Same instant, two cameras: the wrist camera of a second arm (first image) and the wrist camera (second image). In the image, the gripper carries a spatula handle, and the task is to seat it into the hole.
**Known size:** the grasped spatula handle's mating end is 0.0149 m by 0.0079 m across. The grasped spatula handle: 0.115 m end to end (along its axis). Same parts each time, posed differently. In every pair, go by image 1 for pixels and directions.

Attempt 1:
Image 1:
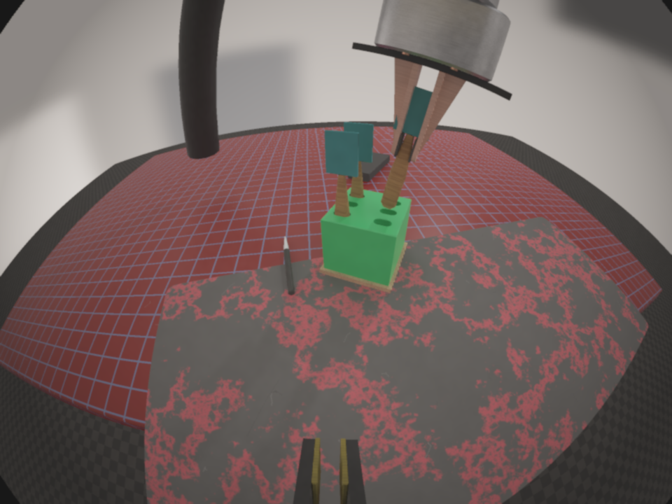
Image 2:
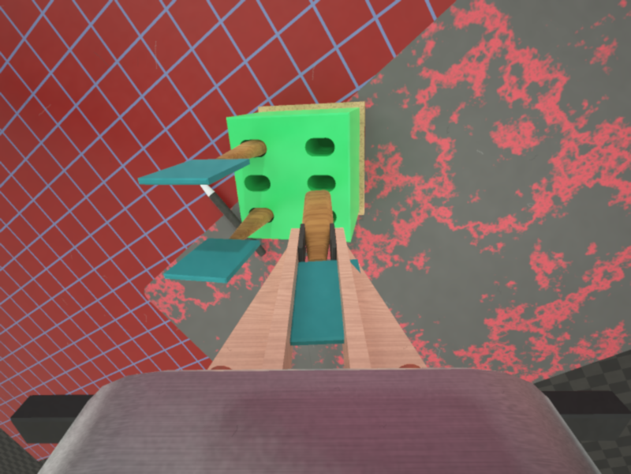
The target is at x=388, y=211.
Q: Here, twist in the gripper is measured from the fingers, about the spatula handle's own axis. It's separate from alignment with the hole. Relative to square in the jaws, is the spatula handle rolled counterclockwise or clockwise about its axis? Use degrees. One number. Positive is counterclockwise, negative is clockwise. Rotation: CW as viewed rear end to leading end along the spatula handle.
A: 3

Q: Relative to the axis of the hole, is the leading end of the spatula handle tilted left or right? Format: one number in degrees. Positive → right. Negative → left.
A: -10

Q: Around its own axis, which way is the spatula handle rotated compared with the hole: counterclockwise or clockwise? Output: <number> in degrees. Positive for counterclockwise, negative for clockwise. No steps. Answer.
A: 1

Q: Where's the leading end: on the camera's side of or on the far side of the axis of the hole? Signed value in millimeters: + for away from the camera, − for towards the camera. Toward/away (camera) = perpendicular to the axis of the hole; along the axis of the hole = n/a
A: -4.3
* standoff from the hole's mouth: 7.9 mm

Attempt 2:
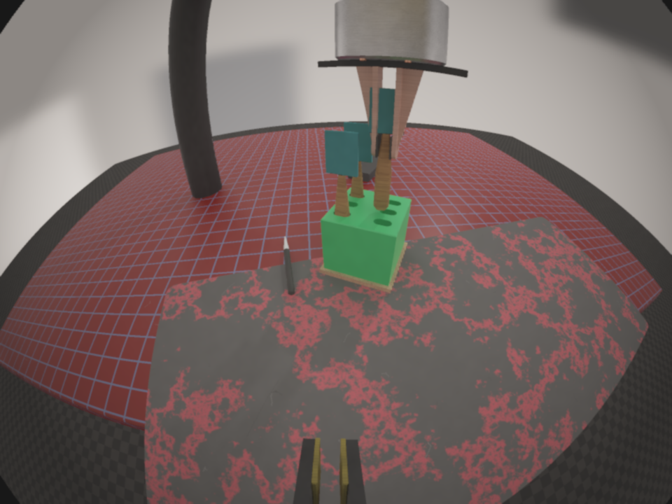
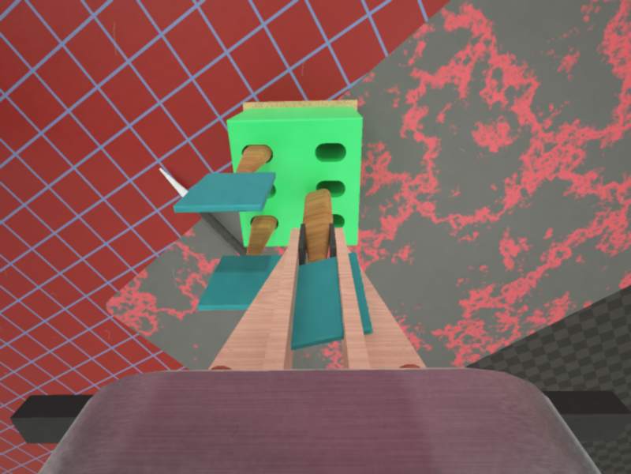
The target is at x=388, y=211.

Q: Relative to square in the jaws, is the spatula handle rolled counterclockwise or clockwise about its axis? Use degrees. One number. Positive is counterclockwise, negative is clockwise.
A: 15

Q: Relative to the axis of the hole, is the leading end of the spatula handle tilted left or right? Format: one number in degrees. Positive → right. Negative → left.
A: 0

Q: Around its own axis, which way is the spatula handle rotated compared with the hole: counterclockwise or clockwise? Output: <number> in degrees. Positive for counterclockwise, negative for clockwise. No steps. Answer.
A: 15
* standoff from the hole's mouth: 2.5 mm
